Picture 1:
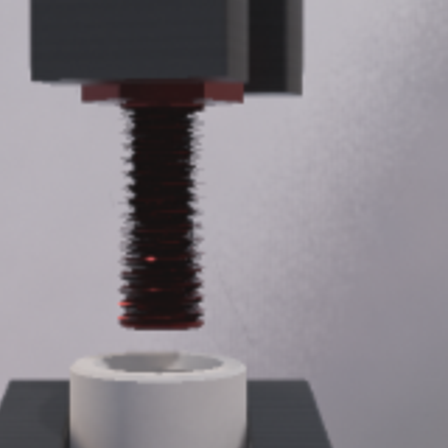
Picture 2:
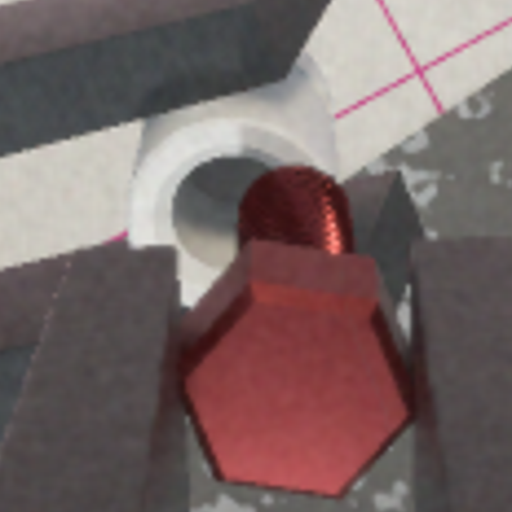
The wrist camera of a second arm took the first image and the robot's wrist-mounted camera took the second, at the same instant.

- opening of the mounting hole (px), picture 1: [158, 362]
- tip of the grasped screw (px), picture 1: [161, 325]
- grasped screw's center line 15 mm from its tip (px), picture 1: [162, 157]
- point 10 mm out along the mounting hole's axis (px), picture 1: [158, 245]
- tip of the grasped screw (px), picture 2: [294, 215]
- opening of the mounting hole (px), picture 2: [233, 220]
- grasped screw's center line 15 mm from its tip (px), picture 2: [295, 310]
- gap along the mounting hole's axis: 2.6 mm
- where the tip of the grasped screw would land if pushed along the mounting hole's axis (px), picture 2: [294, 201]
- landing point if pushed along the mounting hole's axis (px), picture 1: [161, 355]
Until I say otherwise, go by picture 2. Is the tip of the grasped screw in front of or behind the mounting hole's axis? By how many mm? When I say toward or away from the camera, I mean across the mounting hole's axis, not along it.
in front, 1.5 mm
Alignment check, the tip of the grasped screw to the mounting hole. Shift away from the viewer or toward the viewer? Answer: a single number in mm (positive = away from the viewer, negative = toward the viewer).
1.5
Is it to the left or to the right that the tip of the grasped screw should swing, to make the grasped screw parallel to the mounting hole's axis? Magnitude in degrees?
0 degrees
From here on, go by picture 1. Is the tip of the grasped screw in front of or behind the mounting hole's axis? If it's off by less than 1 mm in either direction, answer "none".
behind
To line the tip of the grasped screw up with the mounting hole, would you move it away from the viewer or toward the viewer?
toward
